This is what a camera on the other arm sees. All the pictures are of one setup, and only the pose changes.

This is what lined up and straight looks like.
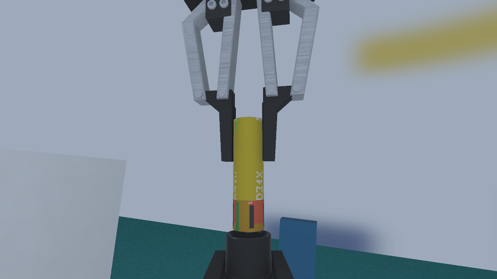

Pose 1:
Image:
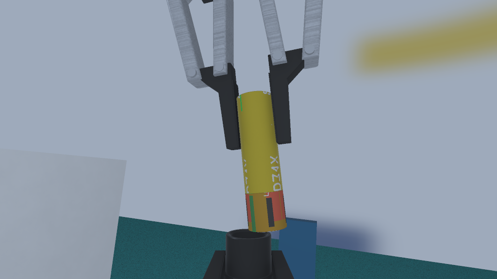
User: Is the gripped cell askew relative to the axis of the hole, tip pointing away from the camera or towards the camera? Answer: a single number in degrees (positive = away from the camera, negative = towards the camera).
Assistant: -0.8

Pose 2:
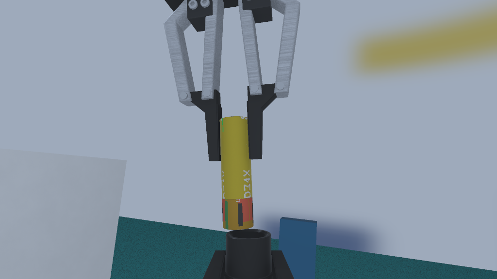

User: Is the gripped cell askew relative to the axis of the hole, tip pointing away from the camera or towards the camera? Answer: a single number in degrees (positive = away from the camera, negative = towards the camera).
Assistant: +1.3

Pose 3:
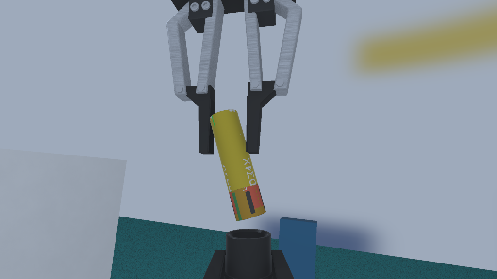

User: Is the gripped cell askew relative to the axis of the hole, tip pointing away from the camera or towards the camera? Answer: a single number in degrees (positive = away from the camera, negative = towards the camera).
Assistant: -3.9
